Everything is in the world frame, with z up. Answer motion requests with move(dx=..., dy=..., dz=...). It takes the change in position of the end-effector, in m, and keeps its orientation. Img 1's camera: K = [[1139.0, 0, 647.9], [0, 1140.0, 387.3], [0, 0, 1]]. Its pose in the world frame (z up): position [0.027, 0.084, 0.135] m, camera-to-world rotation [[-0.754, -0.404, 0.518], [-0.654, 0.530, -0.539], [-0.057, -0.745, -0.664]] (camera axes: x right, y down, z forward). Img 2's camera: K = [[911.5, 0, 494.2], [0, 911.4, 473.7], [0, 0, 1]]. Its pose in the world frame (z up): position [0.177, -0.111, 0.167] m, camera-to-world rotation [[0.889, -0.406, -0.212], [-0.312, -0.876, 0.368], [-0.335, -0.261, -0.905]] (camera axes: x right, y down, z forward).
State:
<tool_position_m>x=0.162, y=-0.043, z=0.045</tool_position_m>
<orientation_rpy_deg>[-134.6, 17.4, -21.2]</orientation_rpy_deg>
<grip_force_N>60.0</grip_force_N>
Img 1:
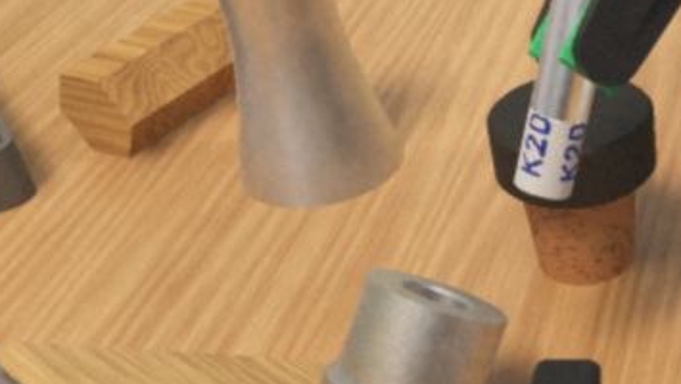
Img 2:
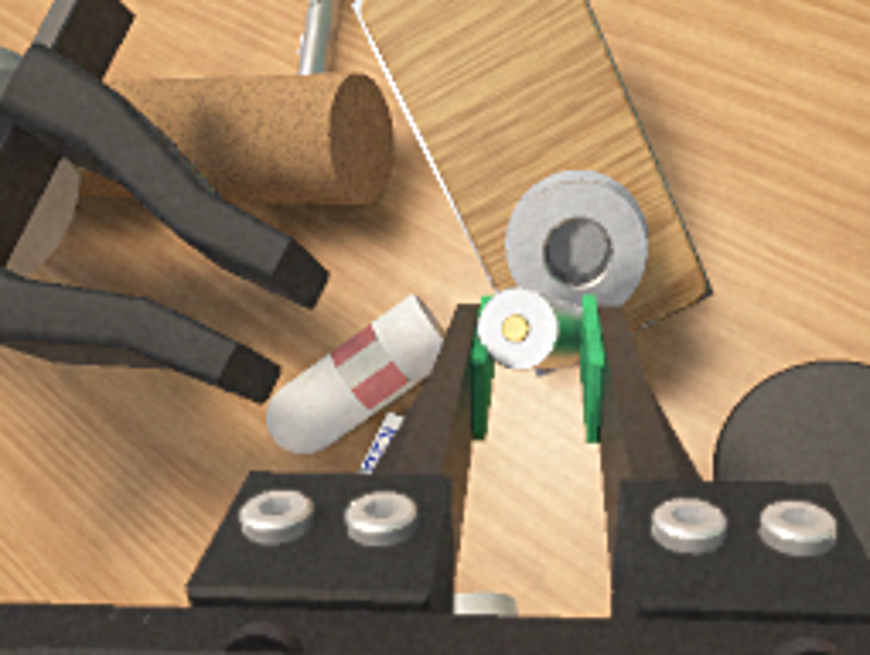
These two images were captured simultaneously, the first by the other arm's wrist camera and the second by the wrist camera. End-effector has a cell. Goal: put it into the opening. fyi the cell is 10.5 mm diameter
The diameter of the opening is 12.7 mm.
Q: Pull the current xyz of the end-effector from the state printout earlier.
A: x=0.162, y=-0.043, z=0.045
